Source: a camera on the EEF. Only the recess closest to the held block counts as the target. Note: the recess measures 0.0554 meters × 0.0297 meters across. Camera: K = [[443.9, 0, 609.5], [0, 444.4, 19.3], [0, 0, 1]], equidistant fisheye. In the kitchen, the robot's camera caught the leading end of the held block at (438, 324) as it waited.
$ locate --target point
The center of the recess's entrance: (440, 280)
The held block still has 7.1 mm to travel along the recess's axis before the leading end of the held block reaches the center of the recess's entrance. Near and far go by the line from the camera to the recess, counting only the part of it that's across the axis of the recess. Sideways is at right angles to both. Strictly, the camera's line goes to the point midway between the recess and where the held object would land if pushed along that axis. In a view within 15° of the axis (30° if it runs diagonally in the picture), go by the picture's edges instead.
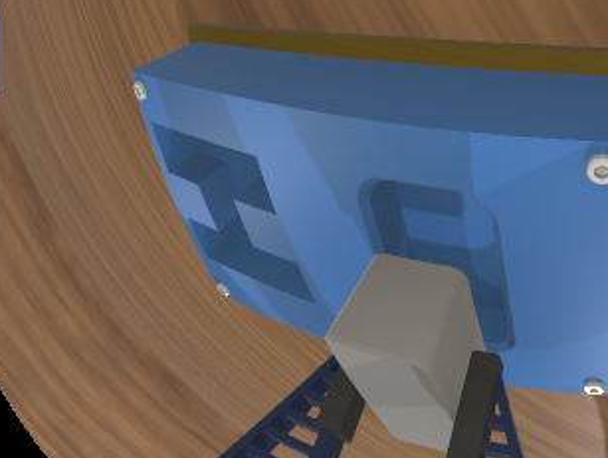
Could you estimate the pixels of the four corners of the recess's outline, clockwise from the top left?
(359, 180), (486, 200), (511, 351), (410, 332)

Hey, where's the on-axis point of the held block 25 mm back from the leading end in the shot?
(407, 407)

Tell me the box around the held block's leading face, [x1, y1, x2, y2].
[376, 251, 492, 377]

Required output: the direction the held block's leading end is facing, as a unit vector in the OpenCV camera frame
[0.01, -0.24, 0.97]

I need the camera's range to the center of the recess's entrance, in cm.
11.5 cm

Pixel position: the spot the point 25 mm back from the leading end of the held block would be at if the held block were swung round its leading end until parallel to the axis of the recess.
(407, 407)

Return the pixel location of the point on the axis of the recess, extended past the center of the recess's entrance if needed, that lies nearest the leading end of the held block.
(430, 301)

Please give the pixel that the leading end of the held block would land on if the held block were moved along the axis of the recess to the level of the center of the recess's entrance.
(446, 304)

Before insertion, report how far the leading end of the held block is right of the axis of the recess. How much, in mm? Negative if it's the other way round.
4

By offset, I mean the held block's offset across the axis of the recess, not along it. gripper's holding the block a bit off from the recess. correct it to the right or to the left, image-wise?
to the left

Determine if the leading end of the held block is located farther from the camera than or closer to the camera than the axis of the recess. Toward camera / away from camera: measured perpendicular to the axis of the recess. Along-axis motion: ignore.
Farther

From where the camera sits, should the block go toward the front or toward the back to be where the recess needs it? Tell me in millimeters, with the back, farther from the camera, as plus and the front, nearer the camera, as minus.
-8 mm

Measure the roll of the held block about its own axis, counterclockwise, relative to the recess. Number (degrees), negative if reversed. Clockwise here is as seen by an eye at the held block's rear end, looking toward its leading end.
0.5

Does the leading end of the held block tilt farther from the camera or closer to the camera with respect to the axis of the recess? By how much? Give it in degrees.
0.0°

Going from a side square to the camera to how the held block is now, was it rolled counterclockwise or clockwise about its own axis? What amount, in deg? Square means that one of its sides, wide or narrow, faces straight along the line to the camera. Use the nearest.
Counterclockwise, 23.0°
